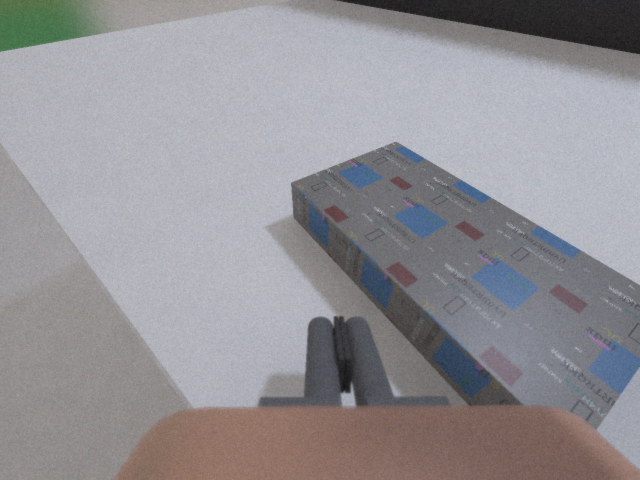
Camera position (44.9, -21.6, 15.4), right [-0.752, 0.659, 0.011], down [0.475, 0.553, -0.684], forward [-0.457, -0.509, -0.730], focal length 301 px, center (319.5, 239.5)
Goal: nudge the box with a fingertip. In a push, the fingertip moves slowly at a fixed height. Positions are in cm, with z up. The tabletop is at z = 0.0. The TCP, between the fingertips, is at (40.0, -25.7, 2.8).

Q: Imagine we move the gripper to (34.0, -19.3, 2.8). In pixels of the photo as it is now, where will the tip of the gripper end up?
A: (544, 349)

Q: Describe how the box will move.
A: It slides, and turns counterclockwise by about 20° (seen from above).

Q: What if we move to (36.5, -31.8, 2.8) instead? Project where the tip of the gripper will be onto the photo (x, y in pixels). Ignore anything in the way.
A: (311, 223)

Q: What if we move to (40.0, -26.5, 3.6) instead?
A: (327, 309)

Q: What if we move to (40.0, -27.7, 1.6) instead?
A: (311, 313)

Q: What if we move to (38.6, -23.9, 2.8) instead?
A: (391, 340)

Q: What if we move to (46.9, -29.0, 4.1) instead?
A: (143, 365)

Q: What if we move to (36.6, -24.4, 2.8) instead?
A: (409, 305)

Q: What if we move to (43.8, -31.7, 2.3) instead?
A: (201, 297)
